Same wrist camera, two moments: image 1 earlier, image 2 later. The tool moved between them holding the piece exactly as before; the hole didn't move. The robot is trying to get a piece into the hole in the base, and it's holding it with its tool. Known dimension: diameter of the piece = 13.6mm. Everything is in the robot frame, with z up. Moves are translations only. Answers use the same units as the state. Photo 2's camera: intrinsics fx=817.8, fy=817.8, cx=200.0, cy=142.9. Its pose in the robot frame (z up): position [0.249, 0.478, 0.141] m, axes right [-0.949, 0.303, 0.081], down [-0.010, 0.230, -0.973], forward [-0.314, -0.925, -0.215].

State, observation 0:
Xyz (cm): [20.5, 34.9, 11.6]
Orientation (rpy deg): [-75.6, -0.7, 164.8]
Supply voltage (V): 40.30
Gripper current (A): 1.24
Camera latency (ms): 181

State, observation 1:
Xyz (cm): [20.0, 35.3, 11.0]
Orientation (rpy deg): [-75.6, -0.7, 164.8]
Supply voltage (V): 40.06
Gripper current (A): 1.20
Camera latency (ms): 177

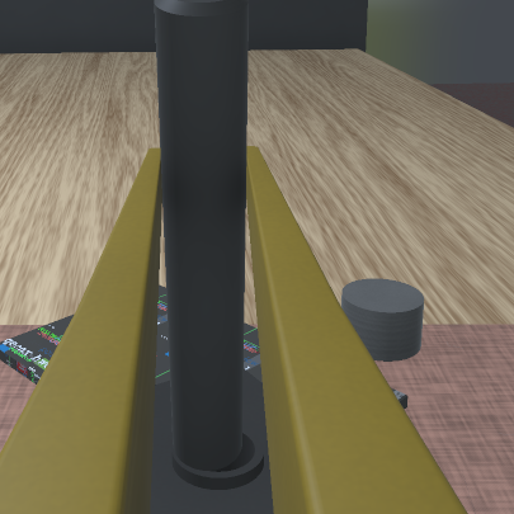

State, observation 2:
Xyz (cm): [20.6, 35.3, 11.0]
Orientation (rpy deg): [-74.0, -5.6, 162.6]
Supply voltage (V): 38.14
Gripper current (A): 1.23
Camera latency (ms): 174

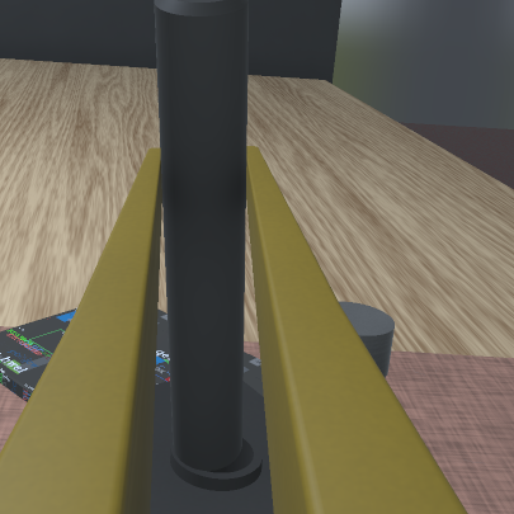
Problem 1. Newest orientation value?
[-74.0, -5.6, 162.6]
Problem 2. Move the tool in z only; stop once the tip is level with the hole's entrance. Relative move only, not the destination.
[0.0, 0.0, -0.2]
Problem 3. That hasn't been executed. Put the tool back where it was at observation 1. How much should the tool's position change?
[-0.6, 0.0, 0.0]
